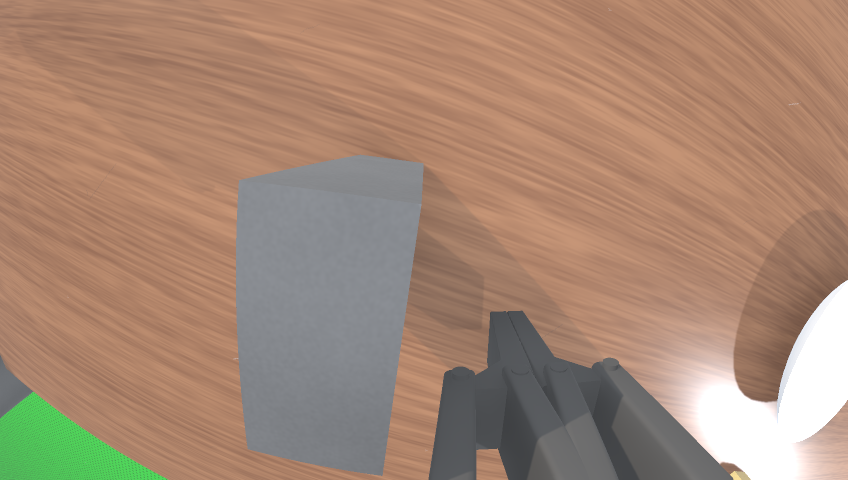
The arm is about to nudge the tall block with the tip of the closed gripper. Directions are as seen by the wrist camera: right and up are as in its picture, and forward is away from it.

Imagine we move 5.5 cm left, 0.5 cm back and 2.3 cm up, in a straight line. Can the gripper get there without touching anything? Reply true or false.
false
